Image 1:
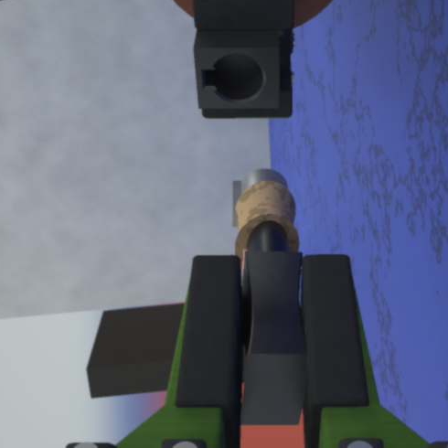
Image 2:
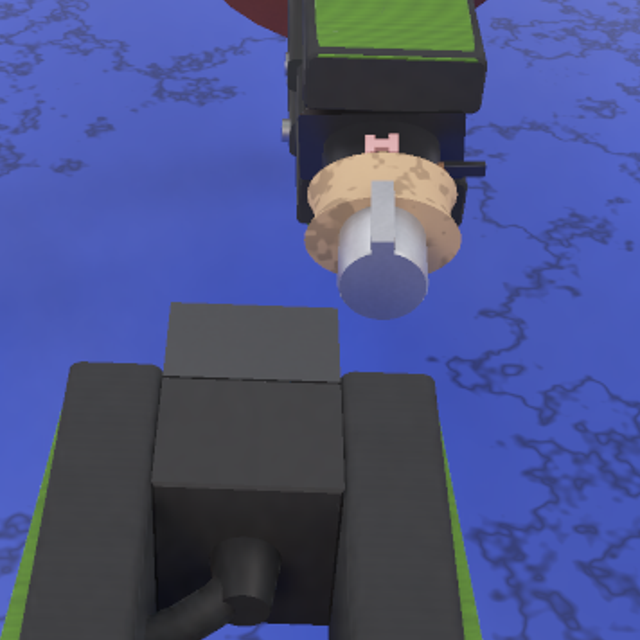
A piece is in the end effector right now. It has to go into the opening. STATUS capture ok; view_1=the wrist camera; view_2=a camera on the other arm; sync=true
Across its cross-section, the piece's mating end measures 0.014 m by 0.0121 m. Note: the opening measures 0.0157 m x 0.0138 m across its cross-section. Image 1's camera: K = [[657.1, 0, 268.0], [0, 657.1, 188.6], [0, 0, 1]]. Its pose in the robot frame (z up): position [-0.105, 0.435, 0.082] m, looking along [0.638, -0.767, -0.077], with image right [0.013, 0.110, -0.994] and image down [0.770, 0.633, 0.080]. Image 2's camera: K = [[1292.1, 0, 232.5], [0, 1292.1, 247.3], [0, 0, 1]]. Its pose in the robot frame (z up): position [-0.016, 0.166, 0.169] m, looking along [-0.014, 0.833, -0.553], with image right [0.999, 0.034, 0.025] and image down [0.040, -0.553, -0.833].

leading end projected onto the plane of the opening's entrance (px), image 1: (264, 131)
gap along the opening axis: 24 mm
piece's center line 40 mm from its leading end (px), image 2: (381, 126)
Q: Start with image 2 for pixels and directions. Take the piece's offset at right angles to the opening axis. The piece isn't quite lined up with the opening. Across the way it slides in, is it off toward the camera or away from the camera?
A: away
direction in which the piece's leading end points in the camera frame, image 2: [-0.09, 0.61, -0.79]
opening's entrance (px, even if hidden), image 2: (251, 376)
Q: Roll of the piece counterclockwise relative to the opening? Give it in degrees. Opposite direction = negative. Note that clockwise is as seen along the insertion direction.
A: -5
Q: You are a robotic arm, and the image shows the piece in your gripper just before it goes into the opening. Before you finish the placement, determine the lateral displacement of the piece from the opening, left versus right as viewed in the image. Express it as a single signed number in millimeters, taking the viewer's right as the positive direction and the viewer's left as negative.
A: +16 mm
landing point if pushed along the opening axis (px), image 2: (393, 422)
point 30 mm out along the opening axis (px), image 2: (257, 214)
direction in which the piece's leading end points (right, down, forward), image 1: [-0.04, -0.67, 0.74]
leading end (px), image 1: (263, 185)
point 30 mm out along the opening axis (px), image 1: (232, 145)
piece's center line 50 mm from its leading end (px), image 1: (272, 354)
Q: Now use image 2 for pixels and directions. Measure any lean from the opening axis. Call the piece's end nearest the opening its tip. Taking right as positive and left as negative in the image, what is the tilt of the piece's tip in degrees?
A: -3°
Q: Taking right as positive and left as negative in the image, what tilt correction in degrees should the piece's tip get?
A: 3°
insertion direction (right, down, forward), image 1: [0.00, -0.64, 0.77]
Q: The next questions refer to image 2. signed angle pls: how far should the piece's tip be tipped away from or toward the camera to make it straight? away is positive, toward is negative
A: +2°
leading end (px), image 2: (382, 287)
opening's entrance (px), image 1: (237, 79)
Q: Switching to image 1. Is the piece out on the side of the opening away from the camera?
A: Yes
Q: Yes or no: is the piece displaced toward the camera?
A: No
